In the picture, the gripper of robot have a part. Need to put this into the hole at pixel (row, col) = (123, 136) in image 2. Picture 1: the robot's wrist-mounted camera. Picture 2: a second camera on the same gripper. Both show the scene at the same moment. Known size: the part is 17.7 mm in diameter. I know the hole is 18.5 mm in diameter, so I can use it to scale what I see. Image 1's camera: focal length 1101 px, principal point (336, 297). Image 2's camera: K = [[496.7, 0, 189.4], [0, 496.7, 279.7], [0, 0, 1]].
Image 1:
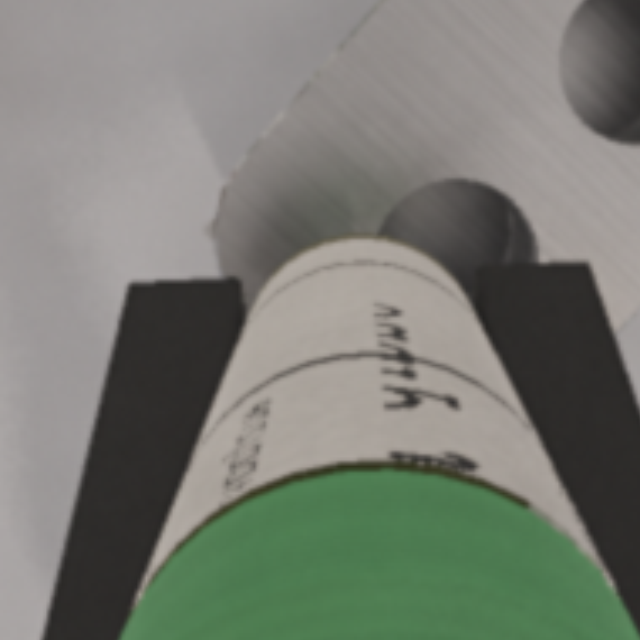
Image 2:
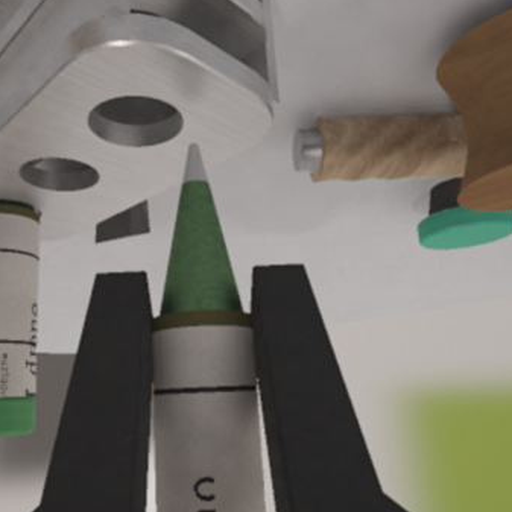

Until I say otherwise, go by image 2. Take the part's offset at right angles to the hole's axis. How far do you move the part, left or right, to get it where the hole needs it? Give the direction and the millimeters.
10.9 mm left
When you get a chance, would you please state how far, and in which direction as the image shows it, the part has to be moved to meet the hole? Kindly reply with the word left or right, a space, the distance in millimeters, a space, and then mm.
left 10.9 mm
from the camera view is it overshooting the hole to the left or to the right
to the right
